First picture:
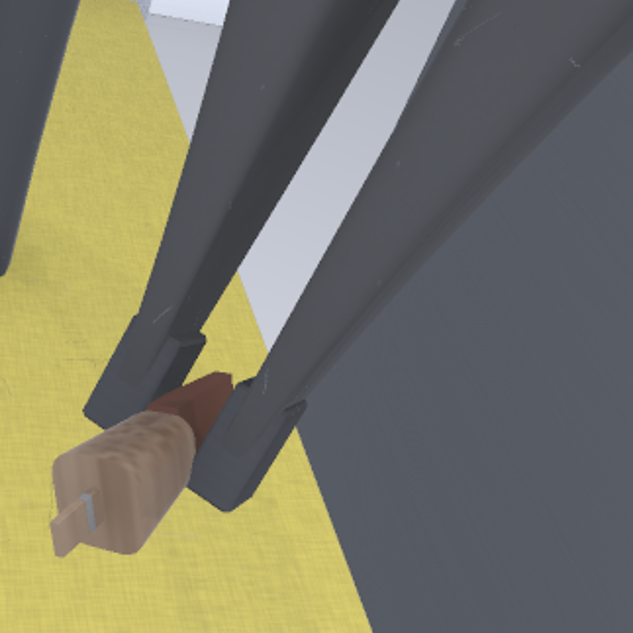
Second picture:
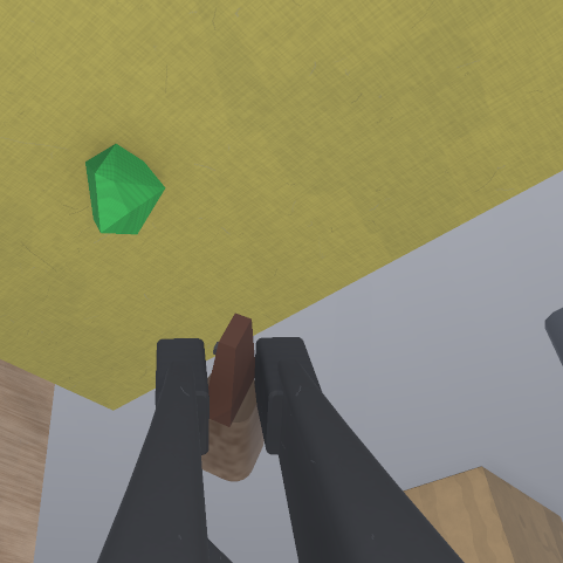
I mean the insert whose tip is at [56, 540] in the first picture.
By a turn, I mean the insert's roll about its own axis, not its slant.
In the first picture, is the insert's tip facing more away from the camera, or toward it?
toward
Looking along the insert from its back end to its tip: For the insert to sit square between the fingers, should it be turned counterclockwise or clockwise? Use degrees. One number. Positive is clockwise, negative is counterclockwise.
-27.2
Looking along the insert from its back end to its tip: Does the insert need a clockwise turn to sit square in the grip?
no
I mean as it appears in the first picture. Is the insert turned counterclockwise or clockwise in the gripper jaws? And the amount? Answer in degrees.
27.2° counterclockwise
